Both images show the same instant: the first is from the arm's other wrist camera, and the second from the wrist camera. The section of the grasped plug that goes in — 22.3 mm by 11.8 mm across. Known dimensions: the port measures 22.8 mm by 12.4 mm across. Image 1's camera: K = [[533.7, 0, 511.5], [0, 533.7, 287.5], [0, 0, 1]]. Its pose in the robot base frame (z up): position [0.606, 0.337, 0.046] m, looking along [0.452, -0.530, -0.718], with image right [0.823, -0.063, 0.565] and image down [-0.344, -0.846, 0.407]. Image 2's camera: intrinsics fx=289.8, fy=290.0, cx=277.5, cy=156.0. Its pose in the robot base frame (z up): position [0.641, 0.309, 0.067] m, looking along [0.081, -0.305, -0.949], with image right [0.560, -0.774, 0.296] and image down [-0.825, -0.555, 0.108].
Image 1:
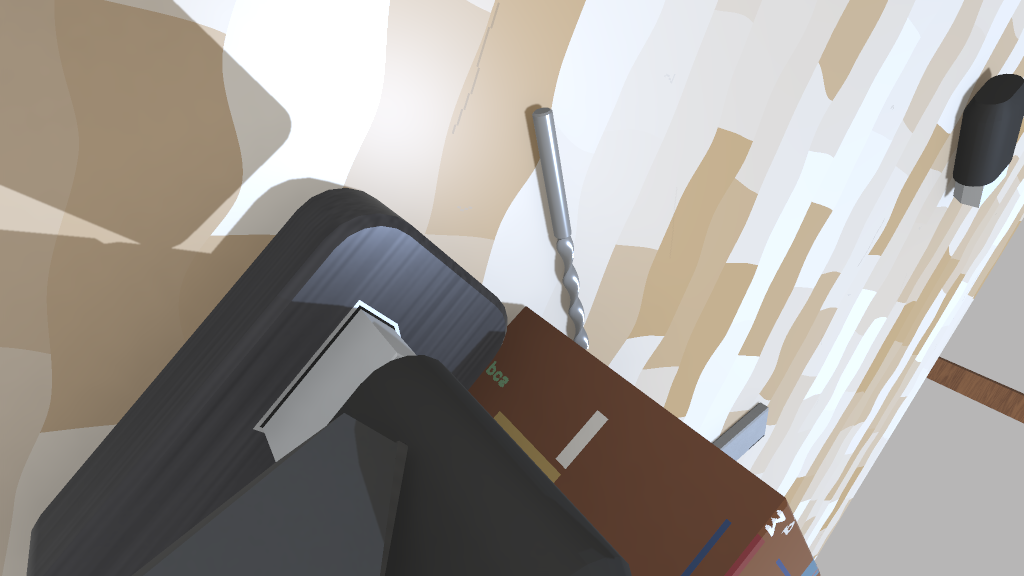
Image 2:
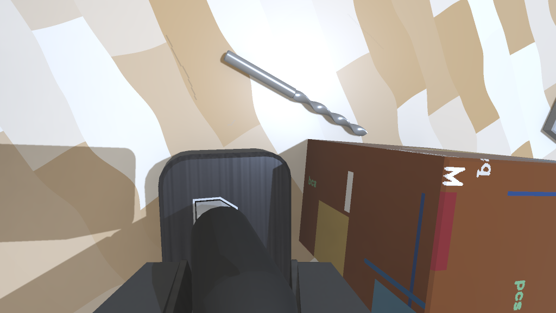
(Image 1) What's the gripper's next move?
It's lined up and straight, so slide it straight in.
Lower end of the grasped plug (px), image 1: [342, 381]
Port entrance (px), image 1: [341, 380]
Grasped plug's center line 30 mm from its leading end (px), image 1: [430, 521]
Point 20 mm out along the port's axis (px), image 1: [394, 463]
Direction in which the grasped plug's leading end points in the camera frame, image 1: [-0.57, -0.41, 0.72]
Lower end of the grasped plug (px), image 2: [217, 235]
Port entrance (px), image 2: [216, 234]
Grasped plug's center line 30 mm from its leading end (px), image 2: [230, 286]
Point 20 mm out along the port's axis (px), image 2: [224, 264]
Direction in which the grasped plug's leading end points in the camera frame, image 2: [-0.30, -0.11, 0.95]
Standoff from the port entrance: 0 mm
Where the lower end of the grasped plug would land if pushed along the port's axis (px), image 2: [217, 235]
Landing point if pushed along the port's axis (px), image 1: [341, 381]
